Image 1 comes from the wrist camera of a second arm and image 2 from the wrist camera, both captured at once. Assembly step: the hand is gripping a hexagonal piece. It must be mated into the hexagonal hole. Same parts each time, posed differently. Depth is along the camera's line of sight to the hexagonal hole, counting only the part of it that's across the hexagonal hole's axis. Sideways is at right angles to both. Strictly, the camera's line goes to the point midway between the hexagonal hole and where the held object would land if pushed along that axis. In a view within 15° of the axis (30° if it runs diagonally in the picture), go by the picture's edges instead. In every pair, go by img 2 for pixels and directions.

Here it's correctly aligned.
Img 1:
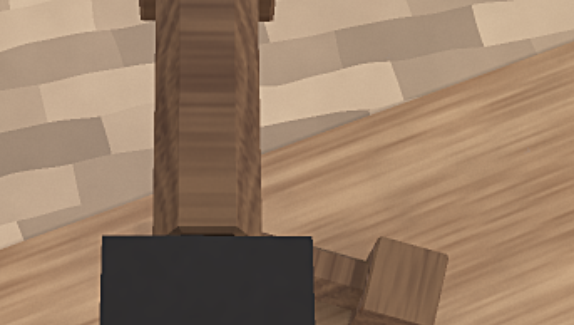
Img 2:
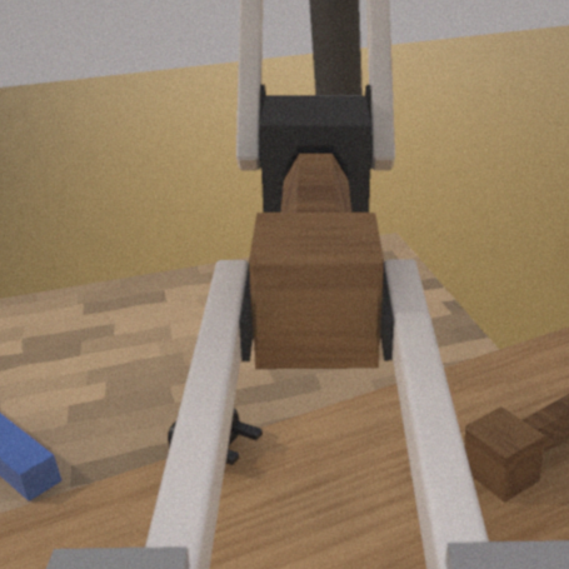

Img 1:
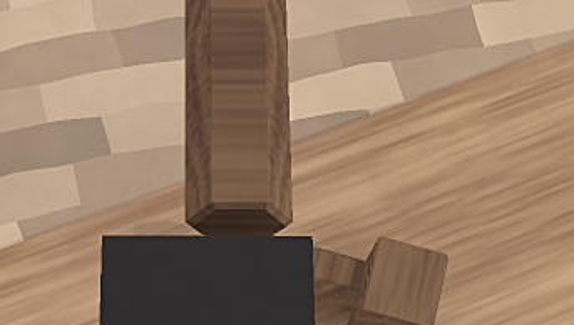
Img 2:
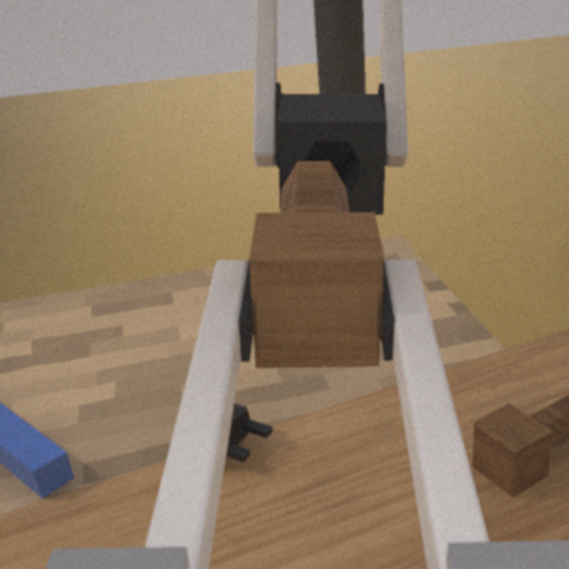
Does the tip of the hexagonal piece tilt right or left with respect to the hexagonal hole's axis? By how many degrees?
0°
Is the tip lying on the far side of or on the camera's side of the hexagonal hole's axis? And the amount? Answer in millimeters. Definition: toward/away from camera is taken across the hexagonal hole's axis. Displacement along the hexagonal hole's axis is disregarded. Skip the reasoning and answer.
2.1 mm to the far side
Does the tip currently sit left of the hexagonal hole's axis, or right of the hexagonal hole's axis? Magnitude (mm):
6.4 mm left

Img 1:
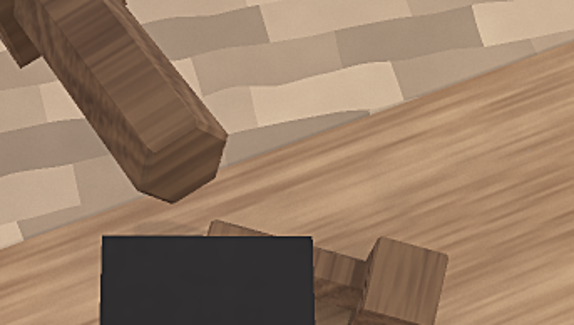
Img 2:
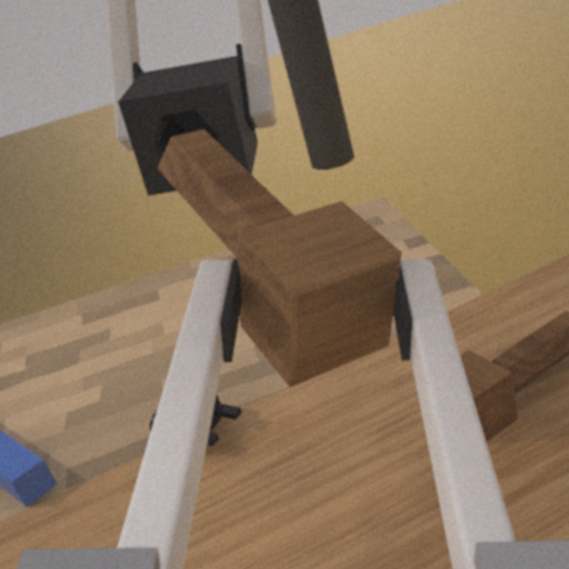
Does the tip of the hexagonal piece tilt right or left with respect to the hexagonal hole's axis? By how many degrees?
33° left
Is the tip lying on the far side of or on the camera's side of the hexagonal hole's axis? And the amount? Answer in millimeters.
3.5 mm to the camera's side
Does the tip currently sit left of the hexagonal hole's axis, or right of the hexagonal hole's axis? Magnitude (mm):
2.7 mm right

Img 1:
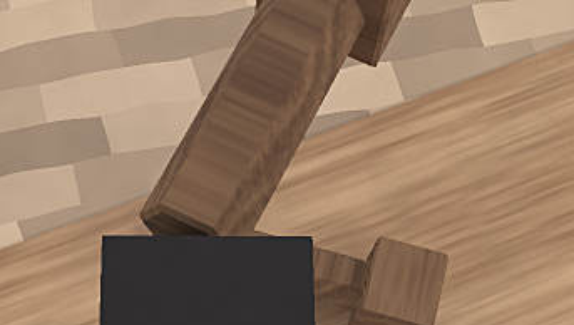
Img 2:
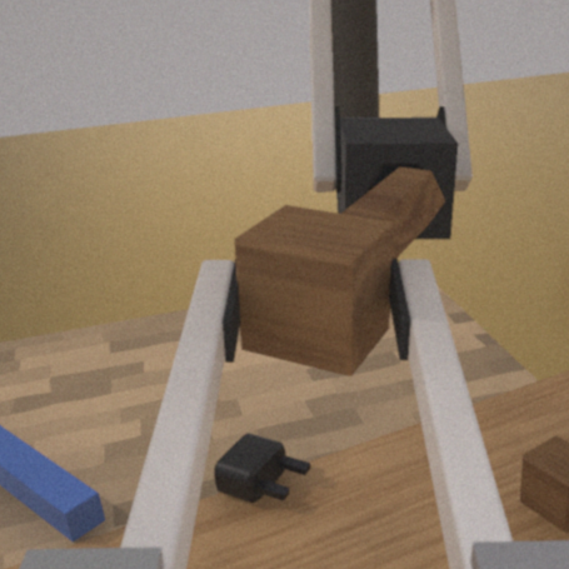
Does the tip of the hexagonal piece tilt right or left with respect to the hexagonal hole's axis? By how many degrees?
25° right
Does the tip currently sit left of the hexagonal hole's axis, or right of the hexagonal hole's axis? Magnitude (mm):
4.4 mm right

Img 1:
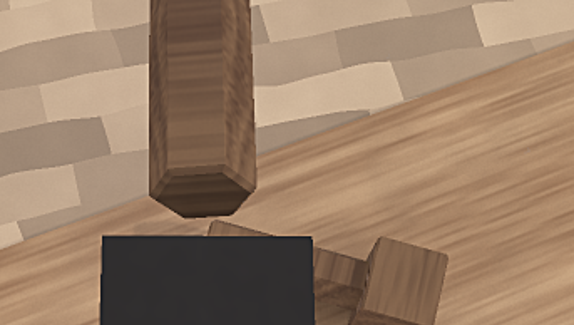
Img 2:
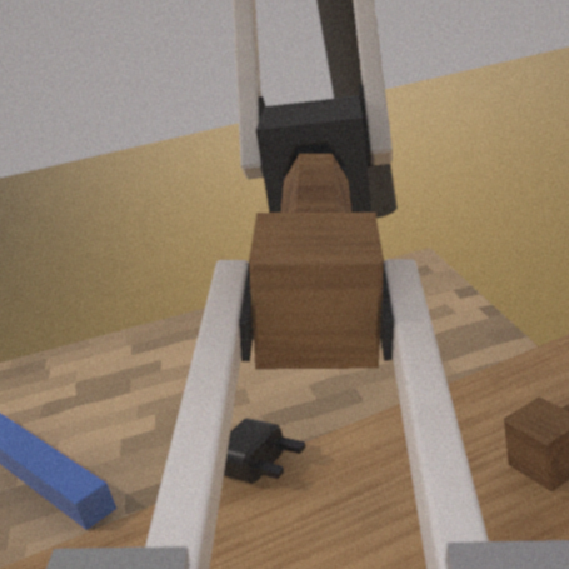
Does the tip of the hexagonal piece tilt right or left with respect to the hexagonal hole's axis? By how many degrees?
2° left
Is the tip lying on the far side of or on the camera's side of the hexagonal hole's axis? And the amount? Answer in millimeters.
1.9 mm to the camera's side
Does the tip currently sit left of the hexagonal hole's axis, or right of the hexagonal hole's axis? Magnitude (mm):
0.5 mm right
